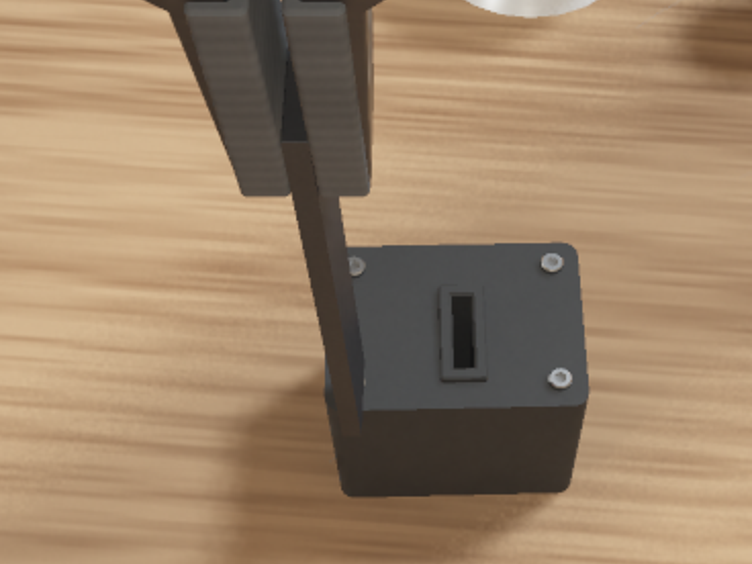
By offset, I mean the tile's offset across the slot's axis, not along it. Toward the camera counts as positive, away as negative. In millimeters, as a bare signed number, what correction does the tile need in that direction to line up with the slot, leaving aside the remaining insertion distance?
-15.7
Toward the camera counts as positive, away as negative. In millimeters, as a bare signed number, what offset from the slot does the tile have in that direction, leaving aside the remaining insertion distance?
15.7
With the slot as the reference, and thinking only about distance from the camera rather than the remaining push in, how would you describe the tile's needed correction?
Further from the camera
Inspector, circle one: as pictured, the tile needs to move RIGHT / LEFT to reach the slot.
Right
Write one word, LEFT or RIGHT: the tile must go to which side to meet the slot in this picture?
RIGHT
